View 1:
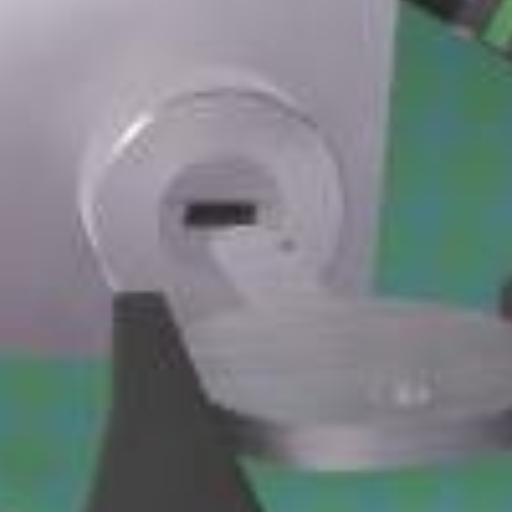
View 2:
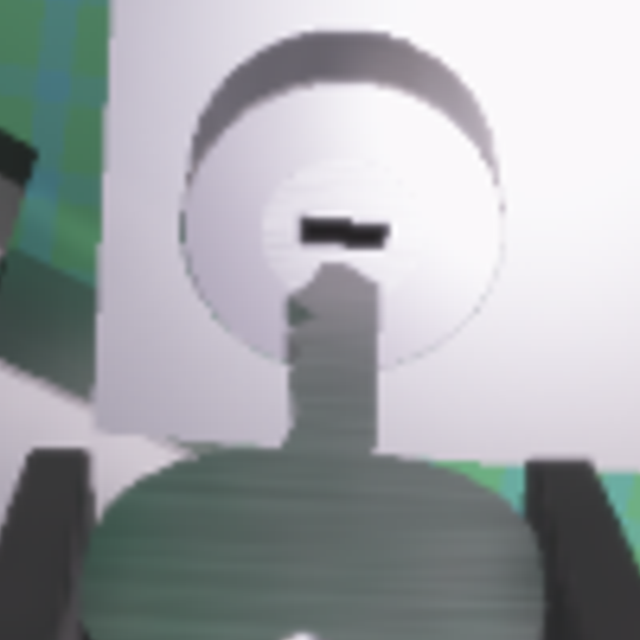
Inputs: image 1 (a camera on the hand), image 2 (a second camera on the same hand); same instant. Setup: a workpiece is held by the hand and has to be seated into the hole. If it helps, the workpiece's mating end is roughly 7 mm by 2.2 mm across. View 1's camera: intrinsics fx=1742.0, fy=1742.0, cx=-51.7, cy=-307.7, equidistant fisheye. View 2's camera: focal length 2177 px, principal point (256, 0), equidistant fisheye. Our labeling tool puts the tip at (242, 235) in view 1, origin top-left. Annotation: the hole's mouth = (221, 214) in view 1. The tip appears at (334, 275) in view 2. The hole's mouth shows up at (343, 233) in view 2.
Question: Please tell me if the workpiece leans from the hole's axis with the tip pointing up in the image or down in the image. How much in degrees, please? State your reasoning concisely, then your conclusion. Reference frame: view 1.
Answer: Tip at (242, 235)
50 mm back along its center line: (401, 420)
If it were straight, that would be at (383, 446)
The difference has a component of 24.3 px up in the image
At about 12.86 px/mm, that's 24.3 / 12.86 = 1.9 mm
Its back end leans asin(1.9 / 50) = 2° that way, so its tip points down in the image
So: 2° down
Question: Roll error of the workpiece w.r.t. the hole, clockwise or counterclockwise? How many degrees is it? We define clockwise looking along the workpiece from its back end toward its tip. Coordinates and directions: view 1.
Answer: 3° counterclockwise
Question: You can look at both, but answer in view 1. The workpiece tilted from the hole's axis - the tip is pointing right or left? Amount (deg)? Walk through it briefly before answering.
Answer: Tip at (242, 235)
50 mm back along its center line: (401, 420)
If it were straight, that would be at (383, 446)
The difference has a component of 15.8 px right
At about 13.8 px/mm, that's 15.8 / 13.8 = 1.1 mm
Its back end leans asin(1.1 / 50) = 1° that way, so its tip points left
So: 1° left
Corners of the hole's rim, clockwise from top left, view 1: (186, 202), (257, 202), (255, 227), (184, 226)
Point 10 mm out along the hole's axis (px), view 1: (241, 245)
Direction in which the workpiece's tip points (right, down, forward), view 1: [-0.06, 0.04, 1.00]
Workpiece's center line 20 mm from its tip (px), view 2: (325, 414)
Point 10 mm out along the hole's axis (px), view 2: (342, 289)
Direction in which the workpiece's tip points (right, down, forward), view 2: [0.06, -0.36, 0.93]
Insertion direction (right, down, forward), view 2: [0.04, -0.33, 0.94]
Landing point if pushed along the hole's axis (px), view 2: (335, 234)
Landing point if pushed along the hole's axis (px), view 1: (227, 213)
